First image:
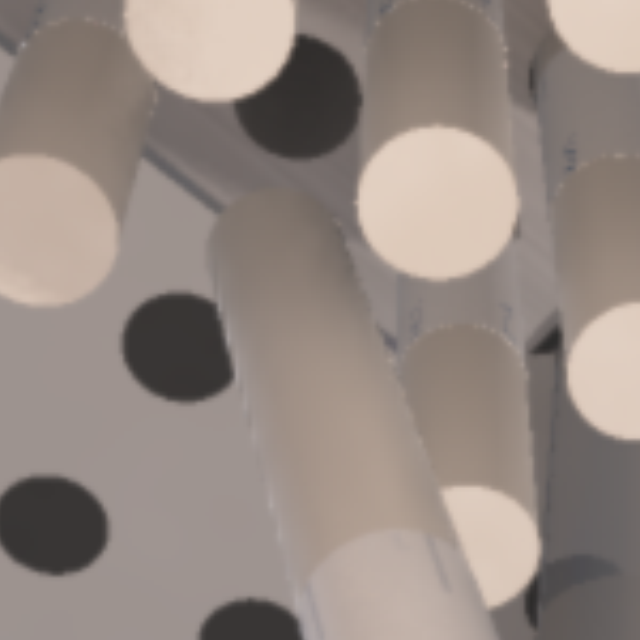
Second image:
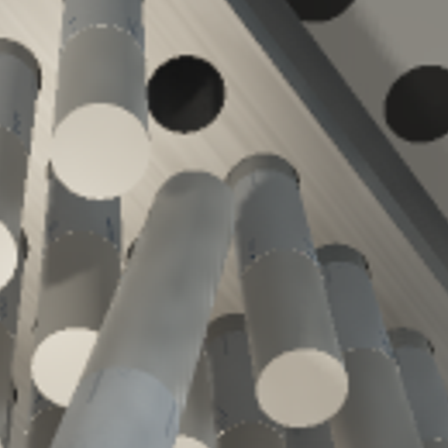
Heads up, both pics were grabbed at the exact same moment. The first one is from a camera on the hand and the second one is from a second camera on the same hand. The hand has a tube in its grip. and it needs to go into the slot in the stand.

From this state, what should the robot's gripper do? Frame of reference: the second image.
Tilt the tube's back end 10° right and 3° farther from the camera, pivoting on its tip. Move the tube 1.3 mm closer to the camera. Then push it straight in.
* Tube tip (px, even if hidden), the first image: [273, 248]
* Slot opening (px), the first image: [297, 98]
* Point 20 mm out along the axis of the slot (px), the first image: [285, 197]
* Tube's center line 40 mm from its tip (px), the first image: [369, 544]
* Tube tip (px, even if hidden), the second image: [196, 207]
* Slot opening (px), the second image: [185, 95]
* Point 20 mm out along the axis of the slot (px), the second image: [192, 154]
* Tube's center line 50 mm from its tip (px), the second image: [117, 436]
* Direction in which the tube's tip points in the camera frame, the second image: [0.21, -0.55, 0.81]
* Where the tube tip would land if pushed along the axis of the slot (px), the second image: [185, 105]
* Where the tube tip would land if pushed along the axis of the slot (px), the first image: [294, 81]
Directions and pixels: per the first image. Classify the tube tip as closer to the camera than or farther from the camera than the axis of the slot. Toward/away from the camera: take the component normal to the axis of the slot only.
Closer
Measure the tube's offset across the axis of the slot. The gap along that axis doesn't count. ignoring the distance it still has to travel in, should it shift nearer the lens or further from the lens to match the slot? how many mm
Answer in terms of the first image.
further from the lens, 1.3 mm
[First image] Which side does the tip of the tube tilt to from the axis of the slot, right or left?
Left
